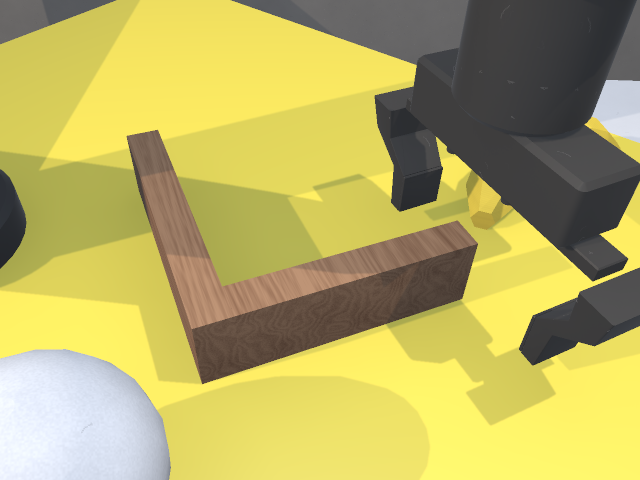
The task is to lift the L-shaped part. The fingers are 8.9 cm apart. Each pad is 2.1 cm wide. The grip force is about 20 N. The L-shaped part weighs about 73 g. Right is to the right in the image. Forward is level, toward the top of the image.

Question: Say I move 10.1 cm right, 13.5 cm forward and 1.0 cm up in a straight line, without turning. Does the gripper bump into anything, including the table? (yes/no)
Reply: no
